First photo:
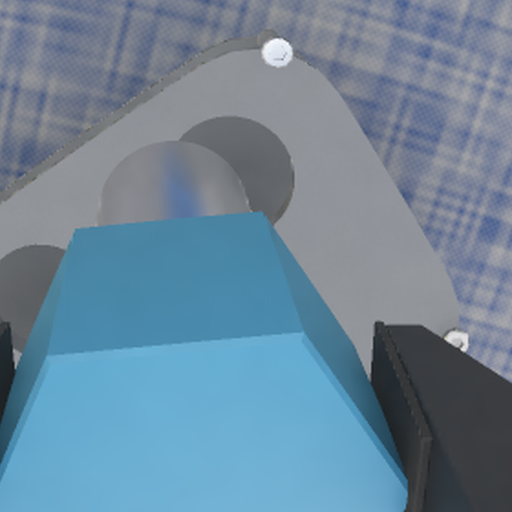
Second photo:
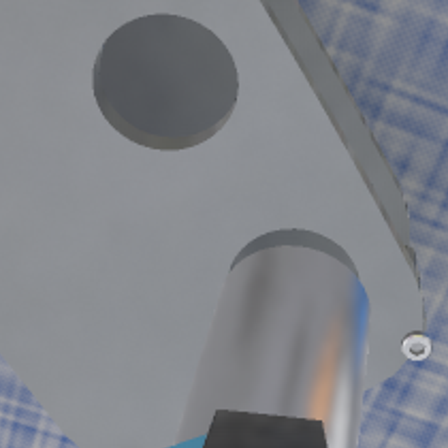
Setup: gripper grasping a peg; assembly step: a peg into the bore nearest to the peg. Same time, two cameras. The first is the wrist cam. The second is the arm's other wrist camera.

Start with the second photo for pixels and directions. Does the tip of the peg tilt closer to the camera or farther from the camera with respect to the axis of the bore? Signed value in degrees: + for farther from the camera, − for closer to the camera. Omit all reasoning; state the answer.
-4
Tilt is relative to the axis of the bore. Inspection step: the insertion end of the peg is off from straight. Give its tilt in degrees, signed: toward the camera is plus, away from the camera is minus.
4°
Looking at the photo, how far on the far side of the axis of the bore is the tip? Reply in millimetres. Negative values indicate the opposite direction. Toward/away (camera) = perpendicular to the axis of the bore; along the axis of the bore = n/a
-9.4
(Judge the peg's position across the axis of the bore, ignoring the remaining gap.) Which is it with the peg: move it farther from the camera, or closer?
Move it farther from the camera, 9.4 mm.
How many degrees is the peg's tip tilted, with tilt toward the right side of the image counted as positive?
5°
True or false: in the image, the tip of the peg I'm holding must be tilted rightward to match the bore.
False
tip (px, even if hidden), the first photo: [173, 209]
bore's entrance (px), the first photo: [229, 180]
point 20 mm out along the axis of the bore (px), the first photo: [229, 206]
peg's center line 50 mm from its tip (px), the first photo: [182, 352]
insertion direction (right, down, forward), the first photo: [0.00, -0.42, 0.91]
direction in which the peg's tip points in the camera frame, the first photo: [-0.08, -0.49, 0.87]
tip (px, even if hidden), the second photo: [295, 304]
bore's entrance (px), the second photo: [293, 288]
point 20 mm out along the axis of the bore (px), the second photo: [290, 346]
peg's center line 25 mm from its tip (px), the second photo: [275, 402]
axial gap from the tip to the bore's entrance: 22.2 mm
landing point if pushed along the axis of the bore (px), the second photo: [298, 243]
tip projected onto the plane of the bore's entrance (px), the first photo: [179, 179]
